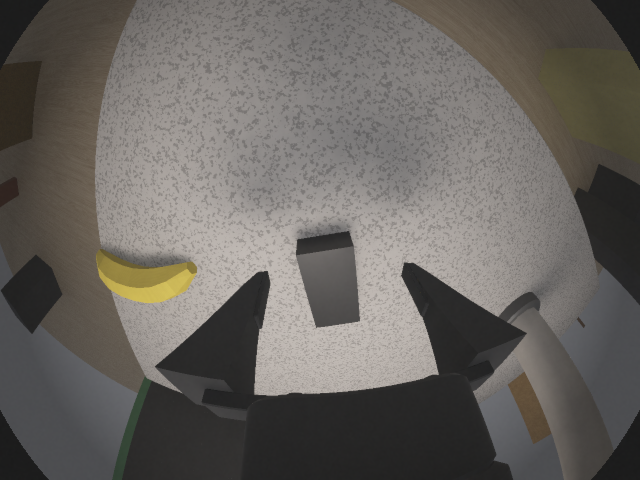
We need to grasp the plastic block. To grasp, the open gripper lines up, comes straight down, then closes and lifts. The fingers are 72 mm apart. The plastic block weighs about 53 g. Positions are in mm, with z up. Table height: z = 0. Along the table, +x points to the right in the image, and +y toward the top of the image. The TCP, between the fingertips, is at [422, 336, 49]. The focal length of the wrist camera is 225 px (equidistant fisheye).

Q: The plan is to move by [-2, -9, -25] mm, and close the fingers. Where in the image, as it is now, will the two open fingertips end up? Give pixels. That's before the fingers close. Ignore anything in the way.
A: [273, 264] and [384, 257]

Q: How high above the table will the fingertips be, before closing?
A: 24 mm

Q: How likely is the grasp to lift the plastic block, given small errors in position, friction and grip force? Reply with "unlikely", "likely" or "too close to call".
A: unlikely

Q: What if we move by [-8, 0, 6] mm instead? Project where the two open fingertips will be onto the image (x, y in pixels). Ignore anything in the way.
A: [252, 283] and [391, 275]

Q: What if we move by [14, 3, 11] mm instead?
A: [293, 285] and [433, 274]
